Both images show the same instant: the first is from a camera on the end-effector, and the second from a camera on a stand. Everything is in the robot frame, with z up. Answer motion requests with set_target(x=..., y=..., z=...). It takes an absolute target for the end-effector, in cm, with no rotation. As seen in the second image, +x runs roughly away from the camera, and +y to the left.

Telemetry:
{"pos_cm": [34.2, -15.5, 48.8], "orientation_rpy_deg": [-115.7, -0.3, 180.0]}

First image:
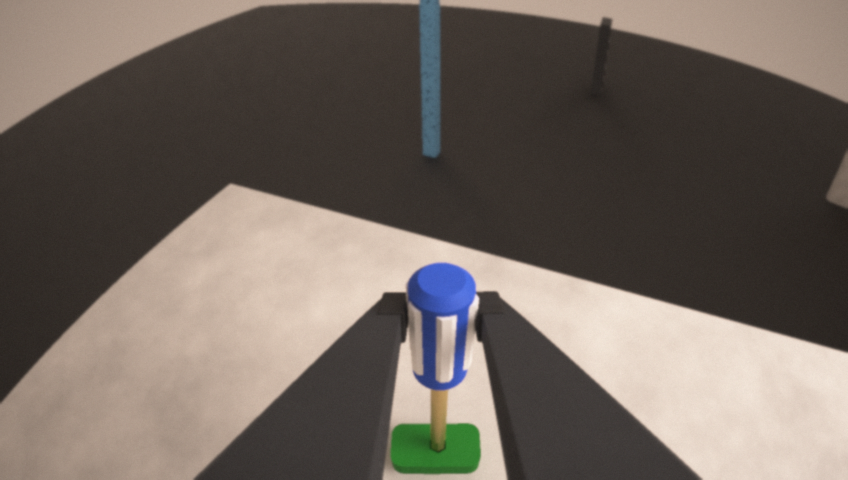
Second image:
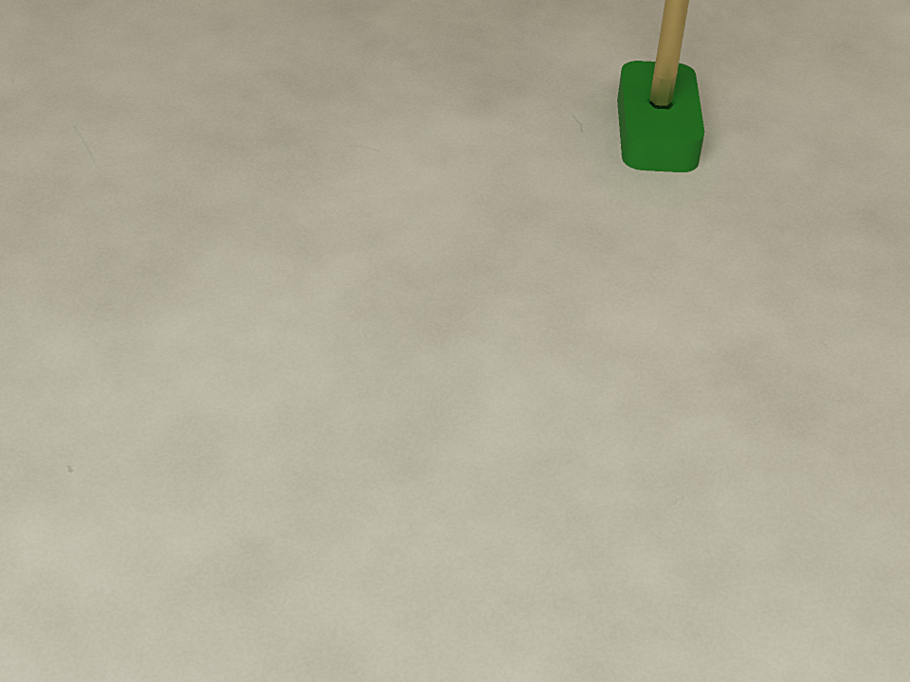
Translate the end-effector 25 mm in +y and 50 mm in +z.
set_target(x=34.2, y=-13.0, z=53.8)
